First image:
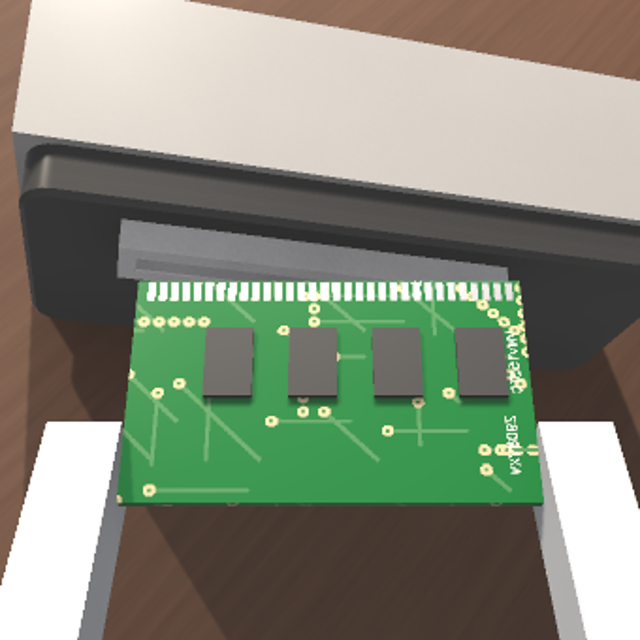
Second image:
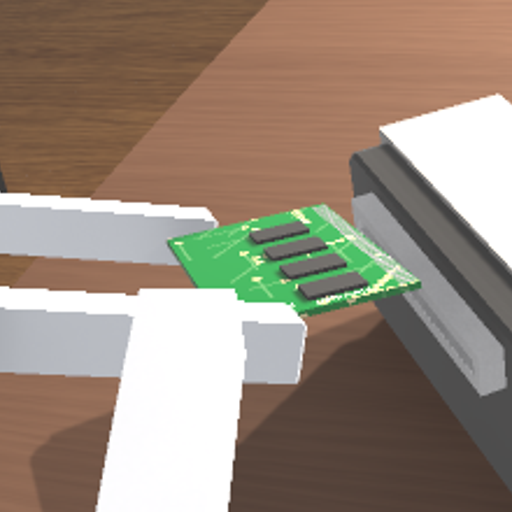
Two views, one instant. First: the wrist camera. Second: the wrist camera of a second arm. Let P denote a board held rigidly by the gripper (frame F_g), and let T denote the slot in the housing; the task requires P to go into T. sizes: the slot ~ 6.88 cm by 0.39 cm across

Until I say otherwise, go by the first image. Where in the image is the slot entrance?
[316, 285]

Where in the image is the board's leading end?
[329, 283]

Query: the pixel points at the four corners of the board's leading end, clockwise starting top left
[146, 280], [512, 280], [510, 286], [147, 285]

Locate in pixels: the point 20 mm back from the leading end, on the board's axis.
[329, 384]

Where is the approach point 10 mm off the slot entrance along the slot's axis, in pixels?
[316, 332]

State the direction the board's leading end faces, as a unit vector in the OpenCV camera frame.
[0.00, -0.90, 0.43]

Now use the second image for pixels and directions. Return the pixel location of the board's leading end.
[368, 241]

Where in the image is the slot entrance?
[410, 288]

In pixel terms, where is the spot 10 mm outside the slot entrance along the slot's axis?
[370, 301]

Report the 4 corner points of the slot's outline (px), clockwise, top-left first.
[357, 216], [472, 361], [473, 375], [359, 228]

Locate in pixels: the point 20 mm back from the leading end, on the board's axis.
[284, 261]

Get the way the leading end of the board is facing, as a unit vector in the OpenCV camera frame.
[0.92, -0.23, 0.31]

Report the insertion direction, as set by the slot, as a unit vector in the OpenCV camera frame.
[0.91, -0.30, 0.28]

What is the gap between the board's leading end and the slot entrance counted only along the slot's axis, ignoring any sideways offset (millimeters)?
8.2

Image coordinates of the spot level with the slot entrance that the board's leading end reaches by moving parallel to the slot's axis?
[401, 230]

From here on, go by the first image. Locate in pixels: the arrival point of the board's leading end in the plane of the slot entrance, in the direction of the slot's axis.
[329, 243]

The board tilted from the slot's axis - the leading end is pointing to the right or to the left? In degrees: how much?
0.1 deg left

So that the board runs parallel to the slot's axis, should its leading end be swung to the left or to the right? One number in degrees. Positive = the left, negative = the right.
-0.1

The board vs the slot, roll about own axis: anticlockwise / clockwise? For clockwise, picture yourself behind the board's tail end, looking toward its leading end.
Anticlockwise

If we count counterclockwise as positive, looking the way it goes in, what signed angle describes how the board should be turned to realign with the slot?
-12.9°

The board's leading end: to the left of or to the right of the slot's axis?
Right

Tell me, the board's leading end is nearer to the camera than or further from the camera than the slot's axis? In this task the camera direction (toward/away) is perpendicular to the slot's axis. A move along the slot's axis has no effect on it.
Nearer

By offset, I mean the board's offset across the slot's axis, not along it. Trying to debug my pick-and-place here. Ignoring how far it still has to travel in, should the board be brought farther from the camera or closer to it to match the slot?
Farther

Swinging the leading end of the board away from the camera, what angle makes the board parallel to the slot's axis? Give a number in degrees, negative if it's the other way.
-4.3

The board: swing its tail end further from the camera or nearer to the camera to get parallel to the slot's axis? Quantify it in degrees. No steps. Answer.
4.3 deg further
